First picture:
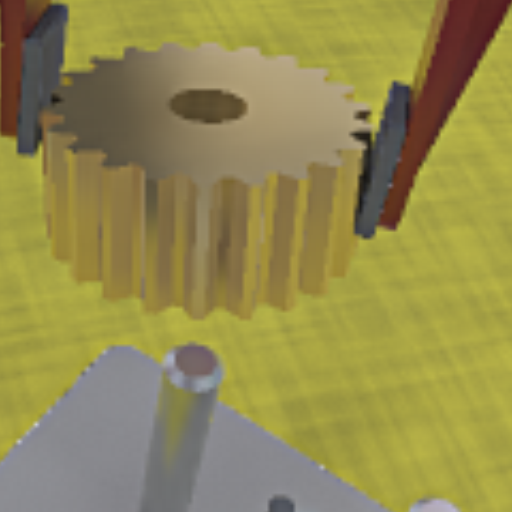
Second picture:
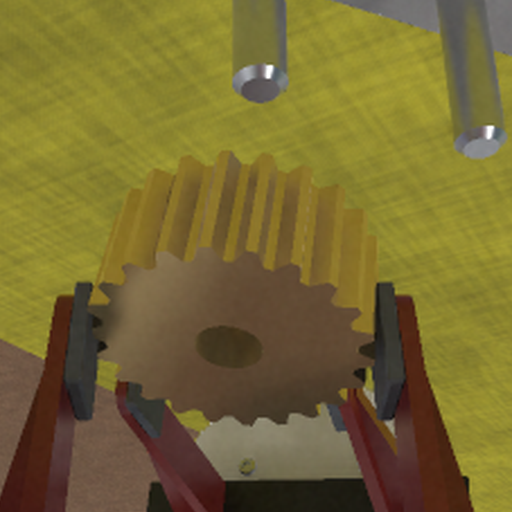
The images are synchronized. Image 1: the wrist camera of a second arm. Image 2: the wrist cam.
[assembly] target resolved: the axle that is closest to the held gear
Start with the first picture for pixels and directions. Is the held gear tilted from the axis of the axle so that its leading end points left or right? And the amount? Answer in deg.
right, 7 degrees
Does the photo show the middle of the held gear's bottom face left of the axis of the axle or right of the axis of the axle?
left
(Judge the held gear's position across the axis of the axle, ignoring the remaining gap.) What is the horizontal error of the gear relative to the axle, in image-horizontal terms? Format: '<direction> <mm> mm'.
left 2.7 mm
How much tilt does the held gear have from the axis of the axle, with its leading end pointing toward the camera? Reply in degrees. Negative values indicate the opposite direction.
14
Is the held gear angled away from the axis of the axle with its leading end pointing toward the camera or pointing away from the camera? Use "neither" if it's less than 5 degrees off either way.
toward
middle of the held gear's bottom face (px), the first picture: x=202, y=229
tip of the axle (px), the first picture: x=195, y=360
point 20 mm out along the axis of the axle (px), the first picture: x=214, y=273
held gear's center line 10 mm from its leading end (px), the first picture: x=205, y=161
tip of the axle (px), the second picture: x=260, y=90
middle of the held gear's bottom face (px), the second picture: x=245, y=253
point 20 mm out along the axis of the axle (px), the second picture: x=261, y=195
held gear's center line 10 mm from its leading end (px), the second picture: x=236, y=304
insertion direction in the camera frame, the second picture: [0.00, -0.91, 0.41]
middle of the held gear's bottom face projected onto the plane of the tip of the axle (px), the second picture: x=244, y=96
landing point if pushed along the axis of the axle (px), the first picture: x=176, y=364
